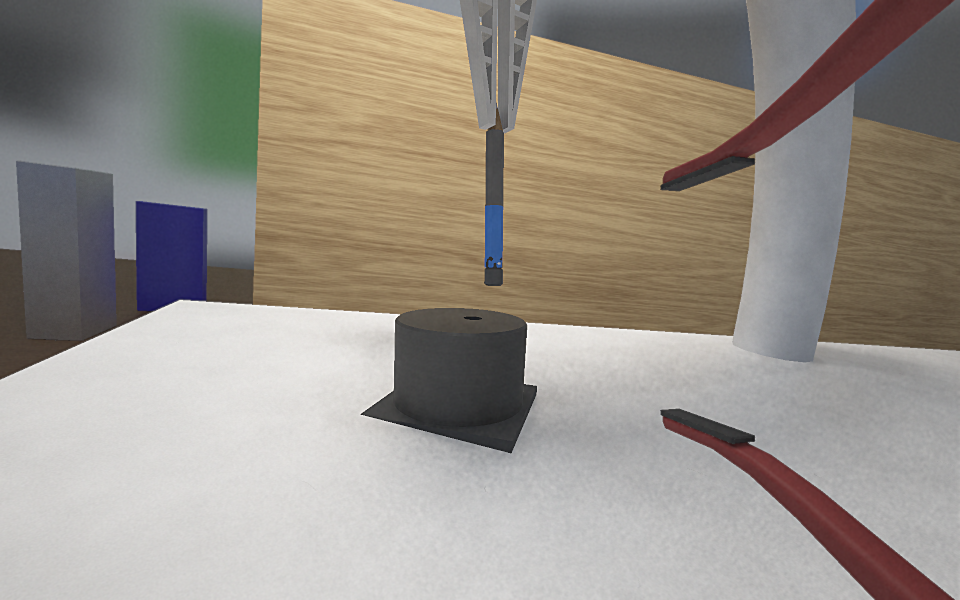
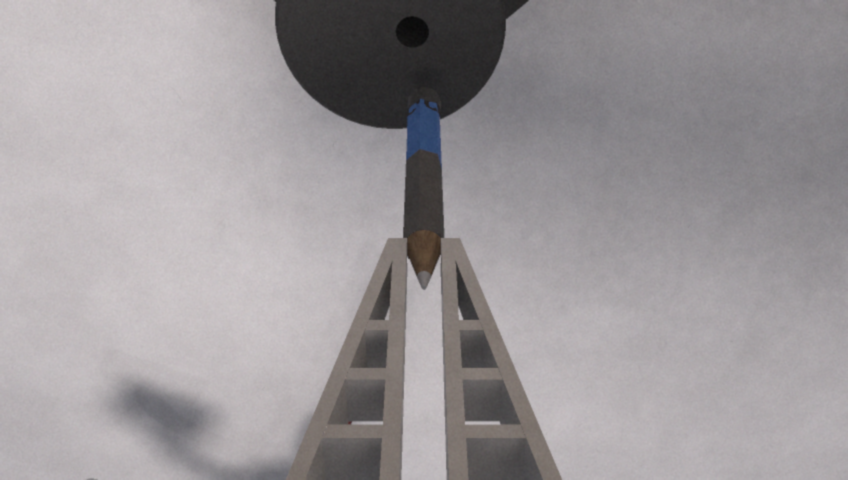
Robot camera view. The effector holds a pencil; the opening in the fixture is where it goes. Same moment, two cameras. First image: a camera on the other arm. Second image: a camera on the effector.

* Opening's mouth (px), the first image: (472, 318)
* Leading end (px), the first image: (493, 285)
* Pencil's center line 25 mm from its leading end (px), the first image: (493, 236)
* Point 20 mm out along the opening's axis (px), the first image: (474, 281)
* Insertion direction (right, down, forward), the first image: [-0.05, 0.99, 0.15]
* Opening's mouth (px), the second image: (412, 32)
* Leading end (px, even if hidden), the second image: (424, 100)
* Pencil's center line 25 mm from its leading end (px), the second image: (424, 138)
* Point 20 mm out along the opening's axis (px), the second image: (410, 61)
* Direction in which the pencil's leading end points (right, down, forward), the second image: [0.00, -0.55, 0.84]
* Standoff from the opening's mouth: 0.019 m
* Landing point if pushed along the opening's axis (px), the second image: (424, 70)
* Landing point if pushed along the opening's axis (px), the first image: (491, 322)

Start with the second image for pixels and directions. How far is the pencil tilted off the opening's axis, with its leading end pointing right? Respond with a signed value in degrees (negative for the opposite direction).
-0.5

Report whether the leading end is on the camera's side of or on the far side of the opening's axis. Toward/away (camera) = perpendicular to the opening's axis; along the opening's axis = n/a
Far side

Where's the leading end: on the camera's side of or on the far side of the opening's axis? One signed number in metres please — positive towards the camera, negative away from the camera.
-0.013

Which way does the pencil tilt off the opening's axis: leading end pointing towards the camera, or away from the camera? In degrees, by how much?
5.4° away

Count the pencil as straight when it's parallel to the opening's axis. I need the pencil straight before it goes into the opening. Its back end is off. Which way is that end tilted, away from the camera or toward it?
Toward the camera.

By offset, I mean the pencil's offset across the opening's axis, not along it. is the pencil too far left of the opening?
no

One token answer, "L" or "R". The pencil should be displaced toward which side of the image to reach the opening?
L
